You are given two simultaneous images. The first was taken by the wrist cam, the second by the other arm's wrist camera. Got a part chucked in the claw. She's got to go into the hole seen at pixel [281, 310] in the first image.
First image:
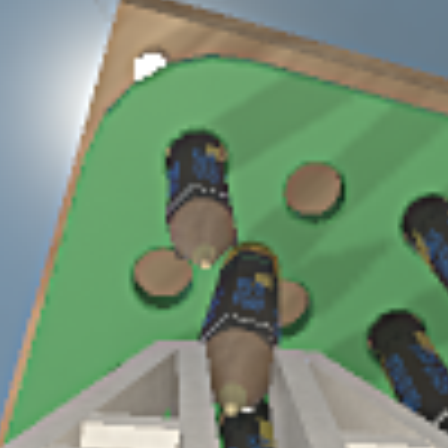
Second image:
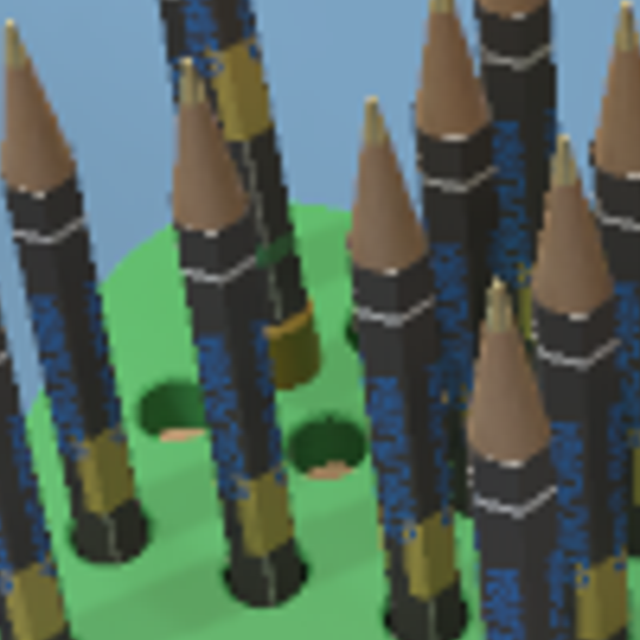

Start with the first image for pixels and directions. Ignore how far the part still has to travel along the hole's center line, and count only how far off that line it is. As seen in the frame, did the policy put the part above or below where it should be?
Above
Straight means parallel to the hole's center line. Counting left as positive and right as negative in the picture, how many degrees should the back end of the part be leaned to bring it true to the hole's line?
-3°
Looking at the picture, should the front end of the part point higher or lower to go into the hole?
higher
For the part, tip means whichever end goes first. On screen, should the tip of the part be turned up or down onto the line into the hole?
up
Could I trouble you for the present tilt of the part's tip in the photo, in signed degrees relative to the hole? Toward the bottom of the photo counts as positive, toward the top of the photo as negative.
+6°
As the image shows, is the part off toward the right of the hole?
No
